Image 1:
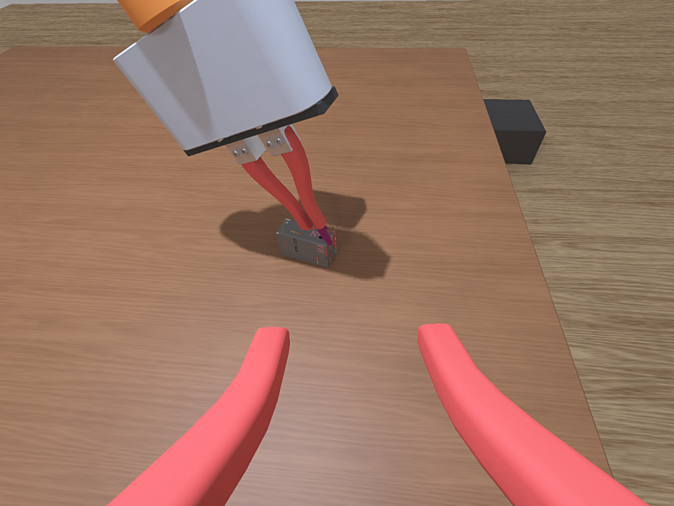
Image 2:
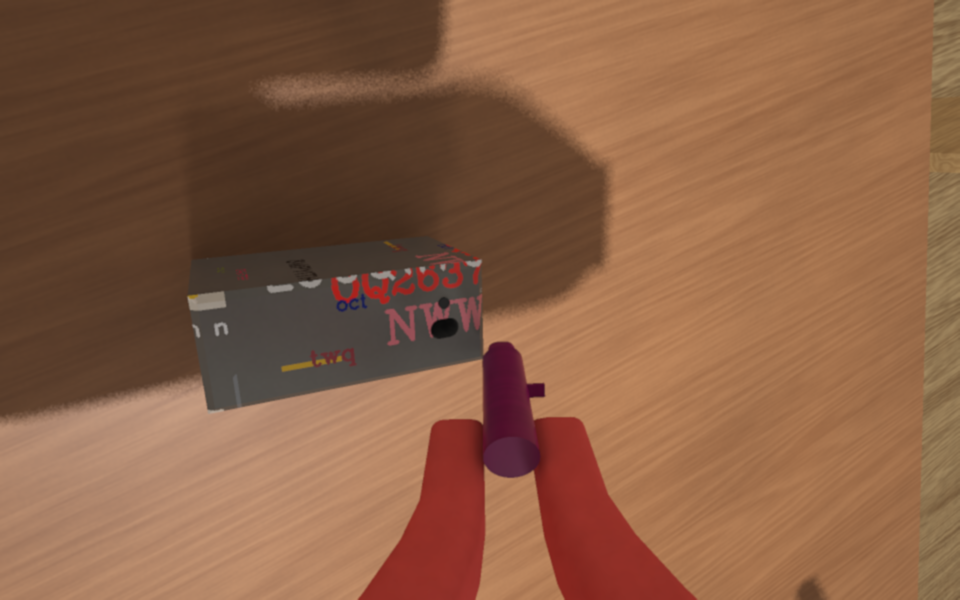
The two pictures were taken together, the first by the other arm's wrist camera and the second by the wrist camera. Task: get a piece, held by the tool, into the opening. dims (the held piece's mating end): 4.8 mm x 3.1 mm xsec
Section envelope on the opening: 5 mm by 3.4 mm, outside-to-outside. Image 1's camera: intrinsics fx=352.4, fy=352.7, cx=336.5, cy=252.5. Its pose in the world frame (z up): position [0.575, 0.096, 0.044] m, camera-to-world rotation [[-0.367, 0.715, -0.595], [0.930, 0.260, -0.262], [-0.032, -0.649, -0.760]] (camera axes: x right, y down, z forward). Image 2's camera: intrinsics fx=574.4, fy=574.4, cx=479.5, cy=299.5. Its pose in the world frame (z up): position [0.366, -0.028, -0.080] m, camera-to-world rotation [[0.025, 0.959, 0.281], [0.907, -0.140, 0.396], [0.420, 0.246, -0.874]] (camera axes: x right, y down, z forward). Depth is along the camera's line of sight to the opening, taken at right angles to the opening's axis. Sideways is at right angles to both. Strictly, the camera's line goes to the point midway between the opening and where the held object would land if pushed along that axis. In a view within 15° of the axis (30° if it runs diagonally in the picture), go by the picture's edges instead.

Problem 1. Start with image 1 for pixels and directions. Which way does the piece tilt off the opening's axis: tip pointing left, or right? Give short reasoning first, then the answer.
Tip at [330, 244]
10 mm back along its center line: [325, 235]
If it were straight, that would be at [329, 235]
The difference has a component of 4.8 px left
At about 1.27 px/mm, that's 4.8 / 1.27 = 3.8 mm
Its tail end leans asin(3.8 / 10) = 22° that way, so its tip points right
Answer: Right
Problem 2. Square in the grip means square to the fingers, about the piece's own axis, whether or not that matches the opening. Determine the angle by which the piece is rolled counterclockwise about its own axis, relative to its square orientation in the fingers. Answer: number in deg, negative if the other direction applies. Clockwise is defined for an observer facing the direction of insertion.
+2
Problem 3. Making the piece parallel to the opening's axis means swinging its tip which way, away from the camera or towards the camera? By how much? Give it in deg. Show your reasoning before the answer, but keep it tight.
Tip at [330, 244]
10 mm back along its center line: [325, 235]
If it were straight, that would be at [329, 235]
The difference has a component of 1.6 px away from the camera
At about 0.93 px/mm, that's 1.6 / 0.93 = 1.7 mm
Its tail end leans asin(1.7 / 10) = 10° that way, so its tip points towards the camera
Answer: Away, 10°
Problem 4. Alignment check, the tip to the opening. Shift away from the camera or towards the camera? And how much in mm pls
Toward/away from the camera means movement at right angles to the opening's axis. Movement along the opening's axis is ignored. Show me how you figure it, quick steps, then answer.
Image 1: tip at [330, 244], opening at [321, 237]
Image 2: tip at [501, 347], opening at [444, 328]
Let g be the gap along the axis, d the offset away from image 1's camera, and s the offset to the right in image 1
s ≈ 6.9 mm
In image 1 it looks -6.1 mm out along the axis: 0.69 g + 0.73 d - 0.01 s = -6.1
In image 2 it looks 10.1 mm out along the axis: 0.47 g - 0.83 d + 0.29 s = 10.1
Solving: g = 1.0 mm, d = -9.2 mm
Answer: Away, 9.2 mm
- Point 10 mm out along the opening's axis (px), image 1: [320, 228]
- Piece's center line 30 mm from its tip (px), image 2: [509, 433]
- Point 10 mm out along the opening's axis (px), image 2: [468, 346]
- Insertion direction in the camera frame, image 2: [-0.42, -0.25, 0.87]
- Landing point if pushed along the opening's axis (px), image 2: [498, 346]
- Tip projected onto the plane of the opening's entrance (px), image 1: [330, 244]
